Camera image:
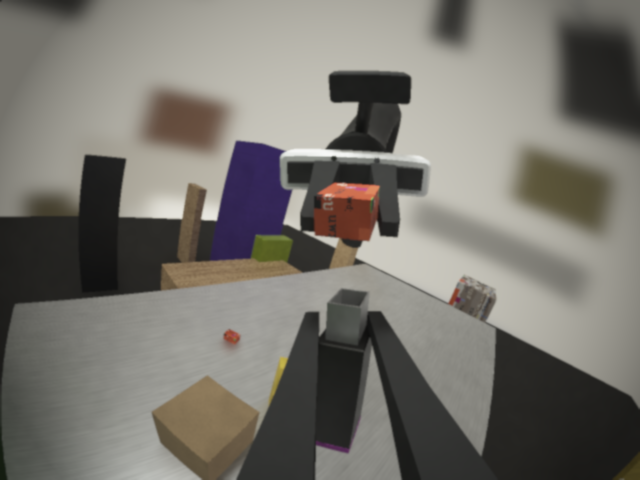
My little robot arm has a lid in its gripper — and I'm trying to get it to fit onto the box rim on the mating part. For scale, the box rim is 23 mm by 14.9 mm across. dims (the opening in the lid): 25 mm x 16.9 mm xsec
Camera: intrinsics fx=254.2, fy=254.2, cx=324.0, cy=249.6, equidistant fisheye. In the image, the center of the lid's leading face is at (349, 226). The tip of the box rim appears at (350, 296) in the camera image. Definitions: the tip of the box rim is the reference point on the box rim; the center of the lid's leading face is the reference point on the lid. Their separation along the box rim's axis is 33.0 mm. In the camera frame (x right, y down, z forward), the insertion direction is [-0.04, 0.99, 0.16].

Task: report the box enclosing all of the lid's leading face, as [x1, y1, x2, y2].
[314, 214, 377, 241]
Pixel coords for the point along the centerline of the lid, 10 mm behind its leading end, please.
(350, 202)
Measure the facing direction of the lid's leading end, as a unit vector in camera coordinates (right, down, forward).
[0.01, 0.91, 0.42]
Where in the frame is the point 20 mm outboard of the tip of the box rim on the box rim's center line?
(353, 254)
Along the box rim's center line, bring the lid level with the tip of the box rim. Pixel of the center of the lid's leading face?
(344, 303)
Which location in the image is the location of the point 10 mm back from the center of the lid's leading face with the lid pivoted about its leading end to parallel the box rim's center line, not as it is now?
(350, 201)
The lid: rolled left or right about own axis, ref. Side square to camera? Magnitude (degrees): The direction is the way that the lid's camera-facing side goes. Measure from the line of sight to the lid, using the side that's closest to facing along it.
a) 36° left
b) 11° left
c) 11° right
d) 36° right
b
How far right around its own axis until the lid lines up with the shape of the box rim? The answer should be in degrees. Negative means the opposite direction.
-2
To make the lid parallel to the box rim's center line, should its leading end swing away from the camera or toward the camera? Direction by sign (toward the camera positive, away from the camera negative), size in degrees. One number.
16
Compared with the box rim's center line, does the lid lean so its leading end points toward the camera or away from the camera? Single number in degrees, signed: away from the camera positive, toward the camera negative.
16
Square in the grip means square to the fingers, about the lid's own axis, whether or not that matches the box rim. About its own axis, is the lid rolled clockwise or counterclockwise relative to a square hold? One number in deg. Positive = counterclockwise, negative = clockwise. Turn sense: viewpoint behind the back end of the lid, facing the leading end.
-9
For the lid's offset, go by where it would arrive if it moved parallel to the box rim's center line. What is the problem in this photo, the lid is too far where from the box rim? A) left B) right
A
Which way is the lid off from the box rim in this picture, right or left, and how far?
Left, 2.2 mm
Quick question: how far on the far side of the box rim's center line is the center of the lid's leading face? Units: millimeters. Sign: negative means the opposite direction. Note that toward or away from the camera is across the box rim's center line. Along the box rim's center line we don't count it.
-8.8
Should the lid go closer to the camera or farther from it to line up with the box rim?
Farther
